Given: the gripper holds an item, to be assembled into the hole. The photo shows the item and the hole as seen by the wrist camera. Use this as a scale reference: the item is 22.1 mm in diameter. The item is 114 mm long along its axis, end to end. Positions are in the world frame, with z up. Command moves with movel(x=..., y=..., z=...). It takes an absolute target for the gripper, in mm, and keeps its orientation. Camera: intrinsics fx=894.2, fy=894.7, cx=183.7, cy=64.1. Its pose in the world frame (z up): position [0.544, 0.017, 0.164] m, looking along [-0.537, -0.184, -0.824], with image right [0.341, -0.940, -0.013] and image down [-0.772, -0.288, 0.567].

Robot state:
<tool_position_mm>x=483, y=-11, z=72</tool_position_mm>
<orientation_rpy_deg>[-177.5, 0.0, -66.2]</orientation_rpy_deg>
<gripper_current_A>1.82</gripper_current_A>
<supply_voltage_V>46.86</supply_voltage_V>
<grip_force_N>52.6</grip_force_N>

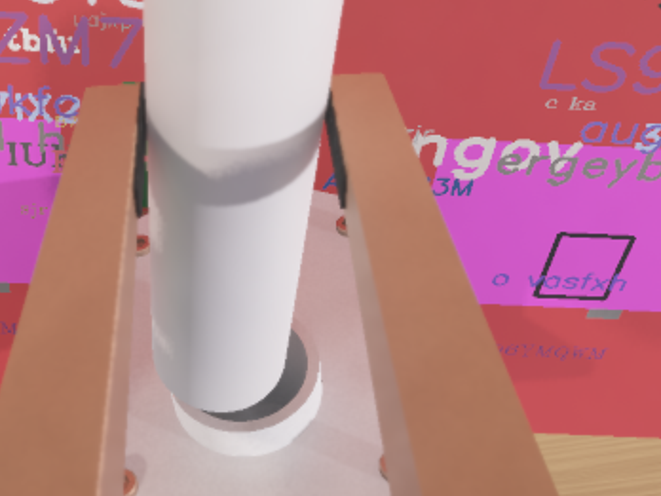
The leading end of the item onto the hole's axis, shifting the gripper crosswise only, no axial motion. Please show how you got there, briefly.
Now at x=483, y=-11, z=72
Move by x=2, y=-3, z=-3
x: 483 + 2 = 485
y: -11 - 3 = -14
z: 72 - 3 = 69
=> movel(x=485, y=-14, z=69)

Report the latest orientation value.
[-177.5, 0.0, -66.2]
